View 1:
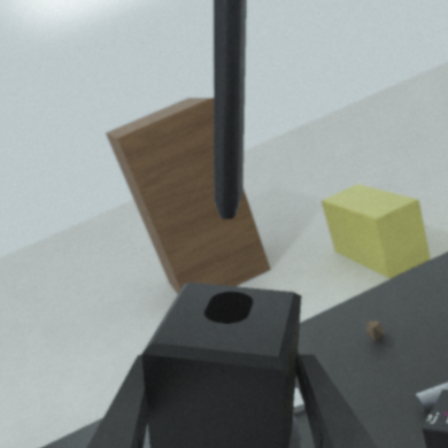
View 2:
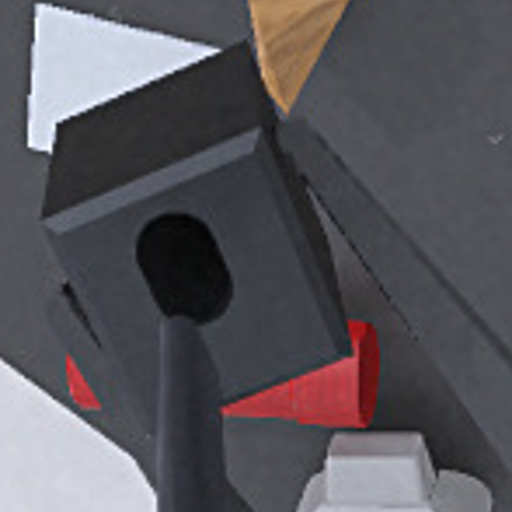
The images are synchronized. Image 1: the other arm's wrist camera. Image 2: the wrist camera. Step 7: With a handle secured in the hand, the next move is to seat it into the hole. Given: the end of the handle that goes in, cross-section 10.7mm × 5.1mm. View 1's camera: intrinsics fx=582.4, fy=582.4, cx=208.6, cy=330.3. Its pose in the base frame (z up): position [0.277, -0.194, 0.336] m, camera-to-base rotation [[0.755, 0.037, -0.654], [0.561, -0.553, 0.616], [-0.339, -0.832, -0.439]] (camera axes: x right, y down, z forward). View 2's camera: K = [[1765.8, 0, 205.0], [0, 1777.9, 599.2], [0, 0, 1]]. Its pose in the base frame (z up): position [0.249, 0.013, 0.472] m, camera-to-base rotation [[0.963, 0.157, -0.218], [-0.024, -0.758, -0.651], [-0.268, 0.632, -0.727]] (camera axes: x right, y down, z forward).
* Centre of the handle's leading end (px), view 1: (228, 214)
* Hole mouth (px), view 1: (229, 306)
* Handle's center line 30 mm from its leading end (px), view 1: (229, 62)
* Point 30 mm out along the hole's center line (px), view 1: (229, 181)
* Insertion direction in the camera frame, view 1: [0.02, 0.86, 0.51]
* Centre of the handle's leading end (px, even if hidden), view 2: (187, 343)
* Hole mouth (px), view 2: (184, 270)
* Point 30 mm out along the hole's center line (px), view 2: (187, 366)
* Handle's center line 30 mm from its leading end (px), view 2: (192, 458)
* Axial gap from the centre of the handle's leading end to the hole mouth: 22.8 mm
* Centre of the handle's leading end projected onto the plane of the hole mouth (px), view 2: (185, 272)
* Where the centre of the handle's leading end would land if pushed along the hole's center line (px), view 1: (228, 307)

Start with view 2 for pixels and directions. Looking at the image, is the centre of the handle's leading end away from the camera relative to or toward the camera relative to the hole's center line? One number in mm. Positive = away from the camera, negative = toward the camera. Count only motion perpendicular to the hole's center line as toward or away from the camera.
0.3

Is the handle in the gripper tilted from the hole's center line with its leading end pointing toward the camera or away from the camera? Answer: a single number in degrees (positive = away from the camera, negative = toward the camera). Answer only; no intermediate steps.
1

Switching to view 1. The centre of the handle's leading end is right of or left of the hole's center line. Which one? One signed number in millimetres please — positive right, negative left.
-0.1

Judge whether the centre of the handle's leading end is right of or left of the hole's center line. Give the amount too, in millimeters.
Left, 0.1 mm
